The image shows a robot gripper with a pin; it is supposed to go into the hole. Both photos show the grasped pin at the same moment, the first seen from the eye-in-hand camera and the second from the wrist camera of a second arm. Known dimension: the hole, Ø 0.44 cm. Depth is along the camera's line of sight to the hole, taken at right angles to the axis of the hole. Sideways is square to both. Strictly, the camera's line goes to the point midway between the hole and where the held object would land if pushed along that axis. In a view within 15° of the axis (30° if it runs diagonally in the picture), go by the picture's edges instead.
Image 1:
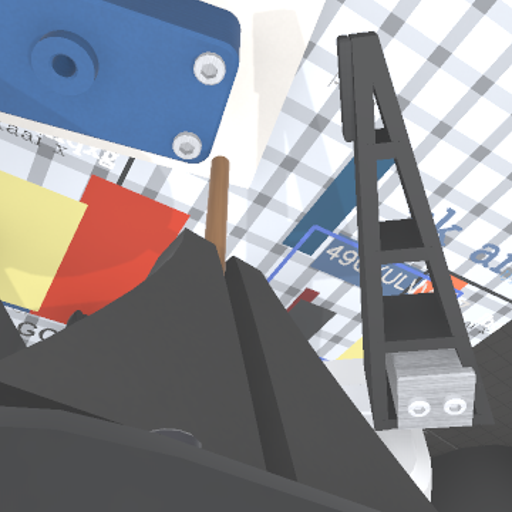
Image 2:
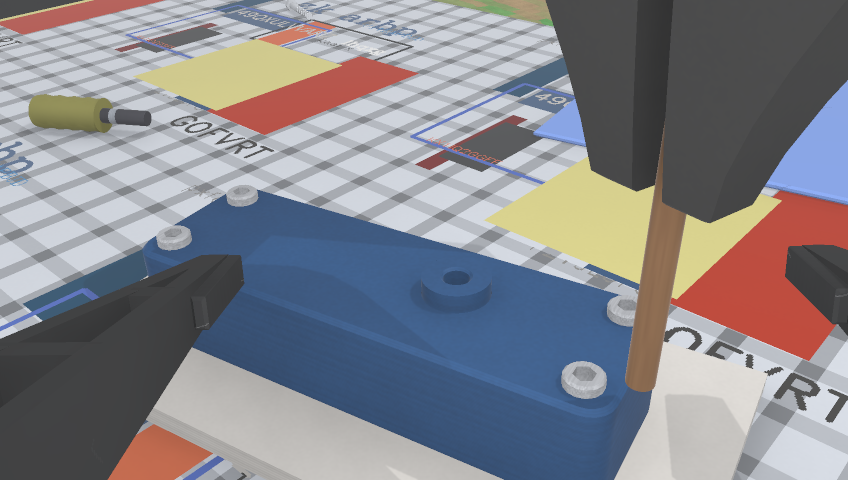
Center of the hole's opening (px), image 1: (63, 67)
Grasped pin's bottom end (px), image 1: (220, 163)
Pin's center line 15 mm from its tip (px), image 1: (217, 206)
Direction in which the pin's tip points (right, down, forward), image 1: [-0.04, -0.66, 0.75]
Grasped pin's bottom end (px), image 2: (640, 381)
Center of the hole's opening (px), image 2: (456, 275)
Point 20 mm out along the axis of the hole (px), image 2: (456, 165)
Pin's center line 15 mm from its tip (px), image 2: (655, 290)
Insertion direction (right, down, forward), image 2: [0.02, 0.85, 0.52]
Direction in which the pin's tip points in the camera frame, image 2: [0.01, 0.85, 0.53]
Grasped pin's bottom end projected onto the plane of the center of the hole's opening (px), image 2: (639, 384)
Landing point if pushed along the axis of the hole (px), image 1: (220, 162)
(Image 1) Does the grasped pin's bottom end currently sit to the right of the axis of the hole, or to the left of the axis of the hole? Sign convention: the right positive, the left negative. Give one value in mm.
34.9
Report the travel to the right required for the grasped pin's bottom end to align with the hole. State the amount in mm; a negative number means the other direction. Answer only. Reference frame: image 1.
-34.9
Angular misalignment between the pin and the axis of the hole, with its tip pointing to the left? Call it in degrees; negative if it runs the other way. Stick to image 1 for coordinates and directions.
0.6
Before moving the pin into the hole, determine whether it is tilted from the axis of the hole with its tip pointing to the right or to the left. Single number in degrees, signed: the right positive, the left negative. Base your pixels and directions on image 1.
-0.6
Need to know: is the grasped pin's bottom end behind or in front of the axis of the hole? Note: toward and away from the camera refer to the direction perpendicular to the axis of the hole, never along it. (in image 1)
Behind
